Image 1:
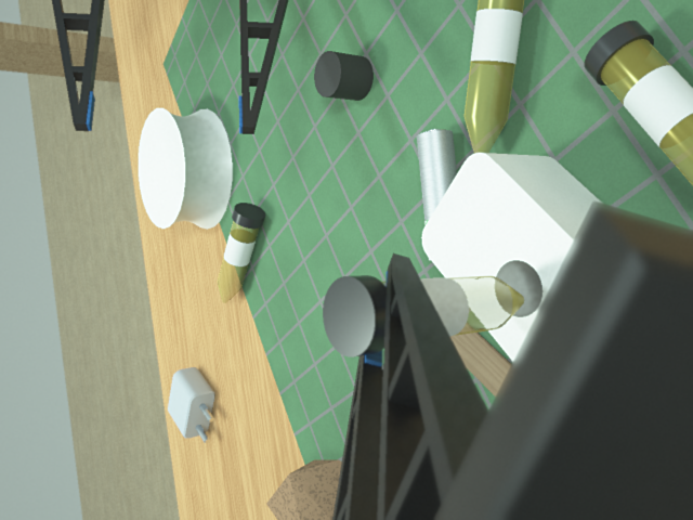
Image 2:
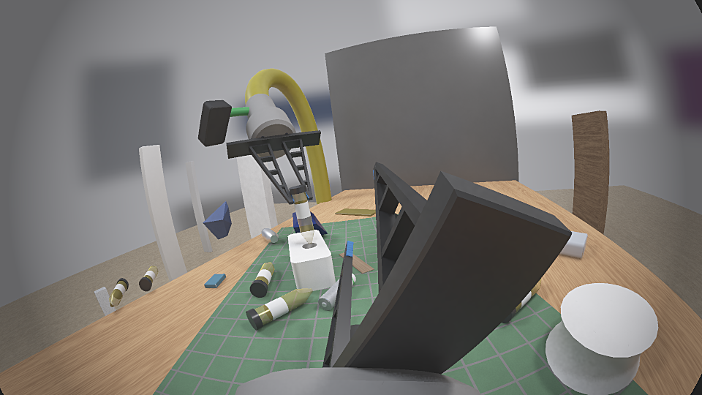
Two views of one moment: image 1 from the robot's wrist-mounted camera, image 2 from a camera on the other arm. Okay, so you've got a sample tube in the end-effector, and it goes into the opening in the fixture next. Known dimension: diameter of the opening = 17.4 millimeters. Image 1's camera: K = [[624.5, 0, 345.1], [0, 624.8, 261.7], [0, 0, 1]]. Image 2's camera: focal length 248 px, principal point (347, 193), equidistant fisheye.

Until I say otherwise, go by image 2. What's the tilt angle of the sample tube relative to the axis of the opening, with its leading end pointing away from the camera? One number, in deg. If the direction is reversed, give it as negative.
1.4
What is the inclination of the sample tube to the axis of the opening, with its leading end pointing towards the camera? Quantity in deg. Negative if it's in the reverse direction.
-1.4
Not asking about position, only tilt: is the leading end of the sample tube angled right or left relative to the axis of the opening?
Right
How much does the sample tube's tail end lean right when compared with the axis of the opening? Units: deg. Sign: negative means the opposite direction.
-3.4
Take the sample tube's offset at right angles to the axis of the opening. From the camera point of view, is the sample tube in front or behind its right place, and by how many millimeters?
Behind, 3.2 mm
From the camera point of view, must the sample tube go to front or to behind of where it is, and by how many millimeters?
To front, 3.2 mm
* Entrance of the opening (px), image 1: (517, 288)
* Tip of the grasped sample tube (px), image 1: (518, 299)
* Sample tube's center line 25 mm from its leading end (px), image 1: (464, 305)
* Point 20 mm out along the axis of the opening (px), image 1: (474, 295)
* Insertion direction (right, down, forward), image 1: [0.78, -0.08, 0.62]
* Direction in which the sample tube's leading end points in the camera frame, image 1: [0.77, -0.02, 0.64]
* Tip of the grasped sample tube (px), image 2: (310, 243)
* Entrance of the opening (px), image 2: (309, 245)
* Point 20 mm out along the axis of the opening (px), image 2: (306, 229)
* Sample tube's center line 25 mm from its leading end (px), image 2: (305, 223)
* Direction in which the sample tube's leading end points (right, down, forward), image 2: [0.18, 0.96, 0.20]
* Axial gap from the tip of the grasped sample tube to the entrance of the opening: 1.3 mm
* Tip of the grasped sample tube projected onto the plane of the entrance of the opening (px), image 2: (310, 244)
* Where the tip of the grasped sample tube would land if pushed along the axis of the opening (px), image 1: (521, 299)
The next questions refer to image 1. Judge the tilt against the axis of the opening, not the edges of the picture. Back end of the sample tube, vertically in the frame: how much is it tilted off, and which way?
2.9°, up
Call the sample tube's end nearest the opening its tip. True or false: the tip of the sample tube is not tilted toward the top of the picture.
True
